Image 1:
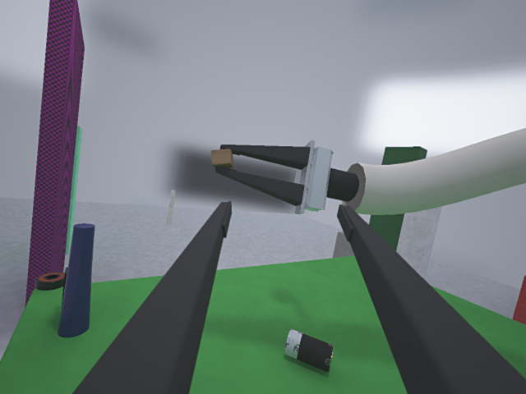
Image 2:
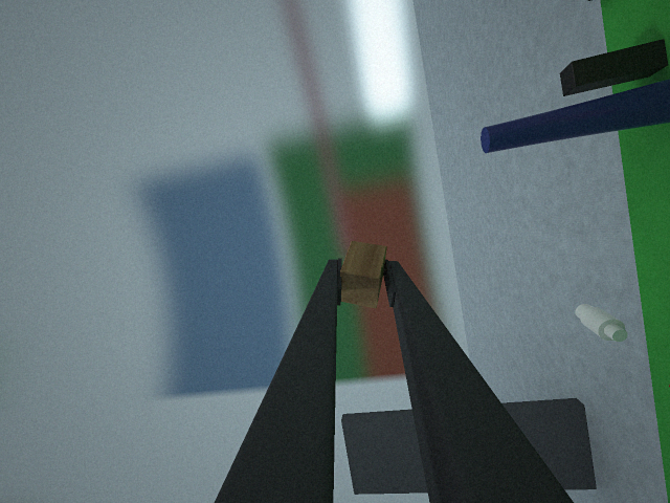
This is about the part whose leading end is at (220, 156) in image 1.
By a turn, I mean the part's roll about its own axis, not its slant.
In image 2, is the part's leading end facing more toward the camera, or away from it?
Away
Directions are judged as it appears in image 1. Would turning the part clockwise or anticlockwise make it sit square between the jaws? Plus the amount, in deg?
Clockwise, 13.8 degrees
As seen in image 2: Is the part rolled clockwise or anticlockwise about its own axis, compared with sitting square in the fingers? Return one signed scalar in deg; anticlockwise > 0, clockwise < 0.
-13.8
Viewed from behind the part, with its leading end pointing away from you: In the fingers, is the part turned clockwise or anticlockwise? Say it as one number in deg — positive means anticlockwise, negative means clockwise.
-13.8
